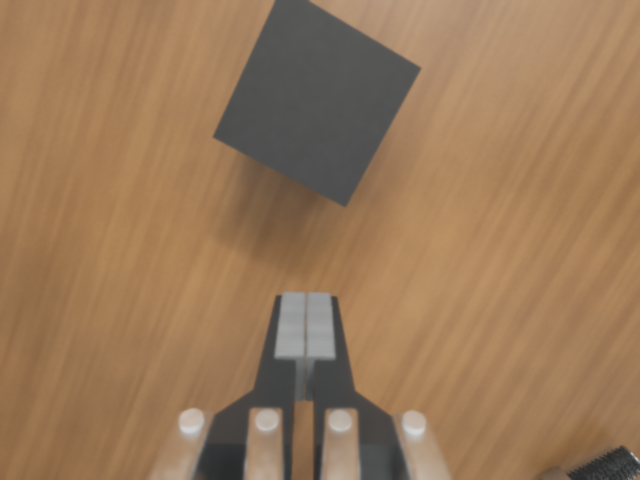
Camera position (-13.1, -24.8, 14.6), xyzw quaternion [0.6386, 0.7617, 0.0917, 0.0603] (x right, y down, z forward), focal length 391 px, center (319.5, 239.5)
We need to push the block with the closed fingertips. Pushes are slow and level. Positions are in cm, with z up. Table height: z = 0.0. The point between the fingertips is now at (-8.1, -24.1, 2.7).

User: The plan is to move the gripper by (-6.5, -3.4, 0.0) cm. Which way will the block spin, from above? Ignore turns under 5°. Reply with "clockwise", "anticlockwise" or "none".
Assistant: clockwise

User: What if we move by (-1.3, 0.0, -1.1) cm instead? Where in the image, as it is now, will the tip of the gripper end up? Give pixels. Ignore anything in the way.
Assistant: (313, 264)

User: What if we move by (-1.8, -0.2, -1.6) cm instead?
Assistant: (311, 246)

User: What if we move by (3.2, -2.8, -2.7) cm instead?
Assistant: (224, 347)

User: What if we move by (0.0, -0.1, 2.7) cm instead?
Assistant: (299, 354)

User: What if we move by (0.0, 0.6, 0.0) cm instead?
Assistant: (324, 316)

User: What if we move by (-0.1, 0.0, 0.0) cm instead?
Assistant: (306, 310)
